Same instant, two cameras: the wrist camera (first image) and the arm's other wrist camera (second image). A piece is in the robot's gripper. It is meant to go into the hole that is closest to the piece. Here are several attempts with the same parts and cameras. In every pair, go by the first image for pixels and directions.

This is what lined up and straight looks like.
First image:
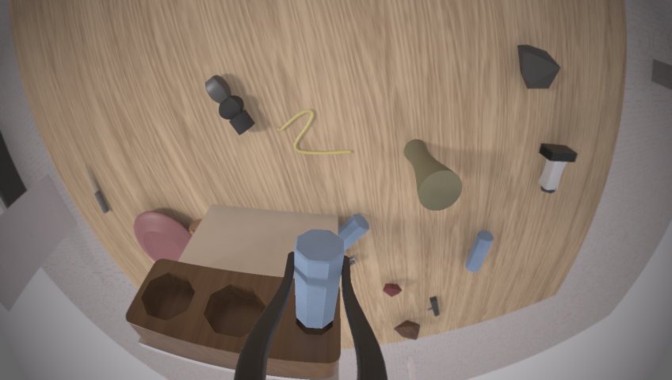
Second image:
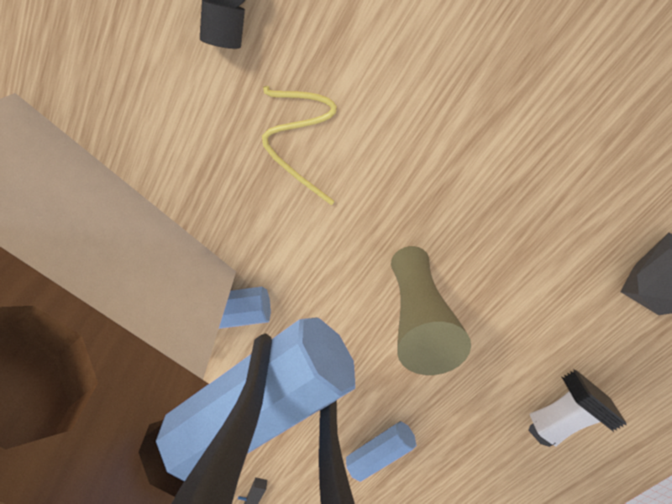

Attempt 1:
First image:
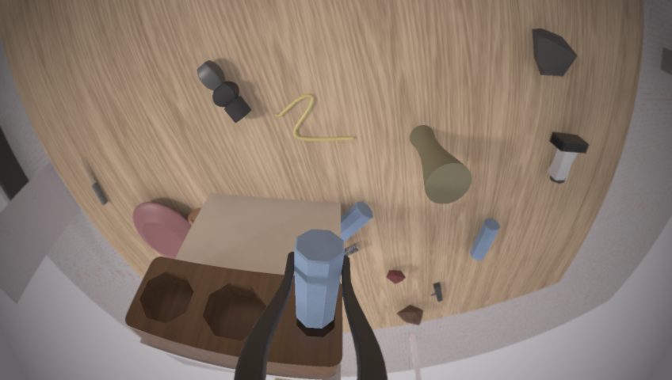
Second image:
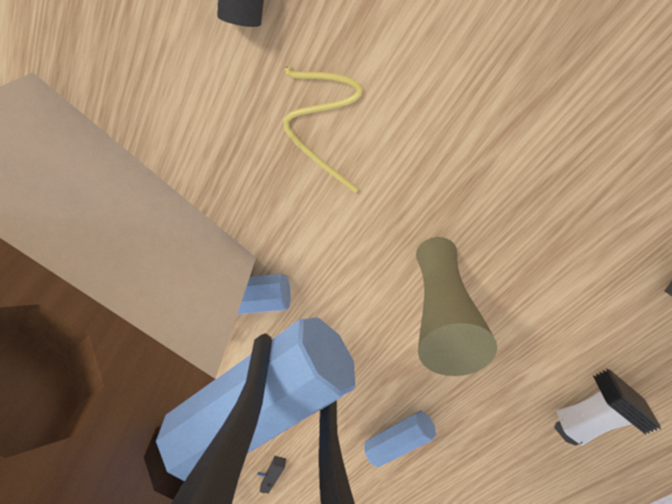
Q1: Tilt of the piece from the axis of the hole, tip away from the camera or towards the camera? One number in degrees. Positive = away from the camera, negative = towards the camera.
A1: -5
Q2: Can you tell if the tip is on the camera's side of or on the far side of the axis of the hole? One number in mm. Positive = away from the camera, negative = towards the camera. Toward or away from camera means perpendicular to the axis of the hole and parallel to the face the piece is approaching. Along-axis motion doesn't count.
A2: 3

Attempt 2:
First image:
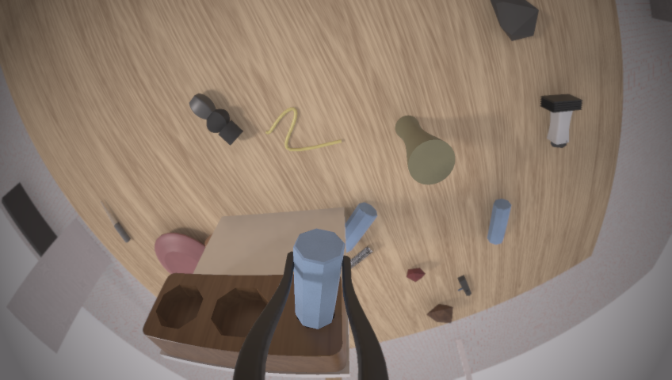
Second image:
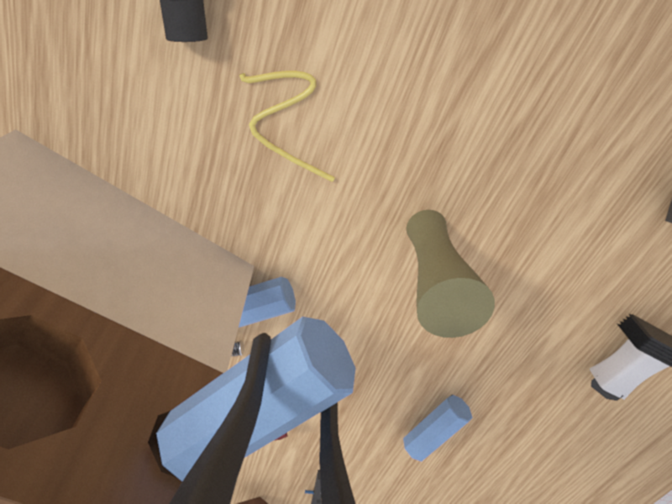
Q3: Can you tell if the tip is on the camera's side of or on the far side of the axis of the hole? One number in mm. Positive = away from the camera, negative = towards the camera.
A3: -3

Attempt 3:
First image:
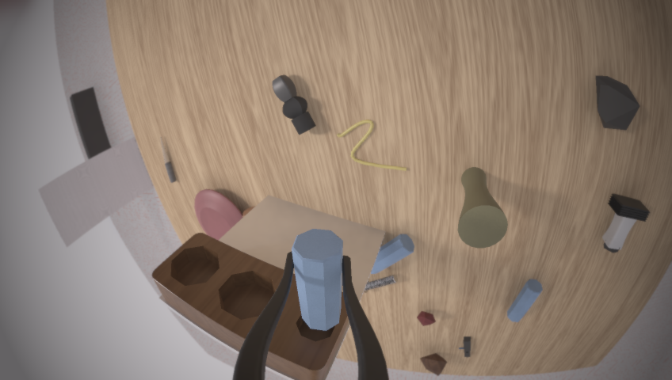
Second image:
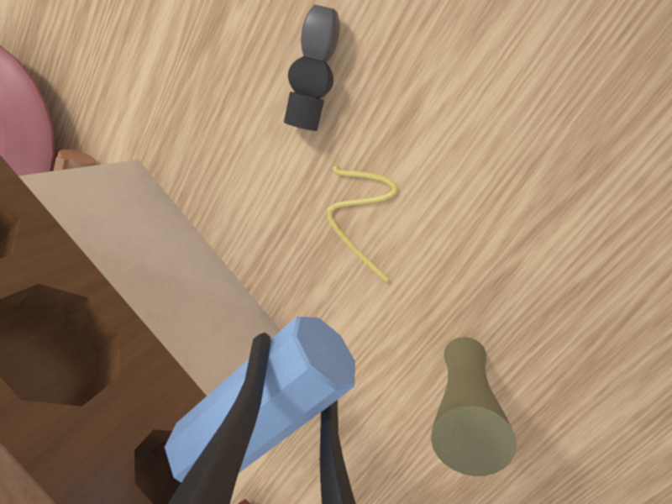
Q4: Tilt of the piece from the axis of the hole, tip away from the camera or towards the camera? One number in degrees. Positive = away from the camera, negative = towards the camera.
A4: -2
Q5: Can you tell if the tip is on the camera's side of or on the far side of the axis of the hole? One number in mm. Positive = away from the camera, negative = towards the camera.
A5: 1

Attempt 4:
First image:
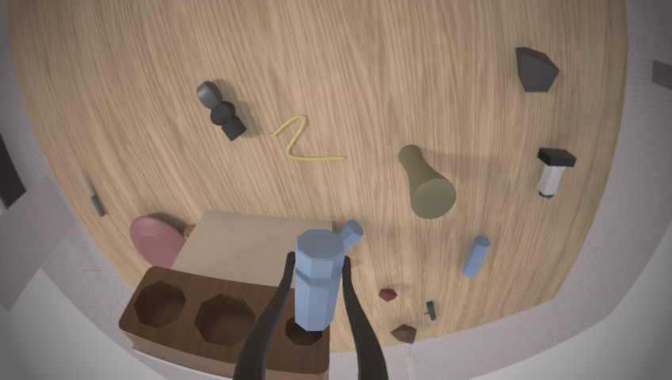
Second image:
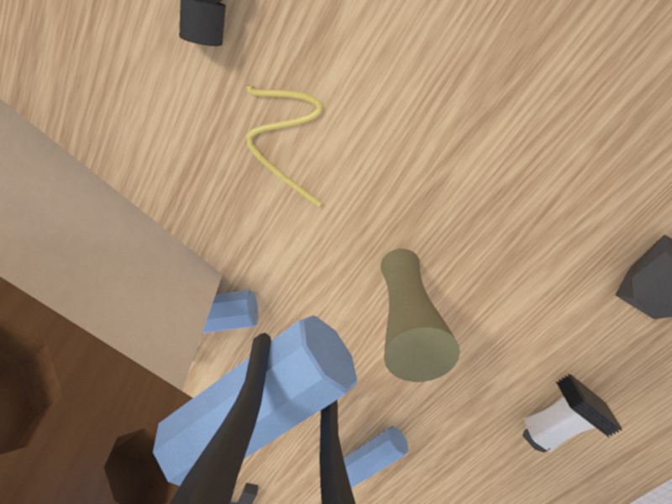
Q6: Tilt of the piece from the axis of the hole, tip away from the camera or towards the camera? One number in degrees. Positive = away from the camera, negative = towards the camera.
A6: -3
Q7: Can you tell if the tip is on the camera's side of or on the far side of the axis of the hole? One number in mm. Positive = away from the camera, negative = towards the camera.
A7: 4
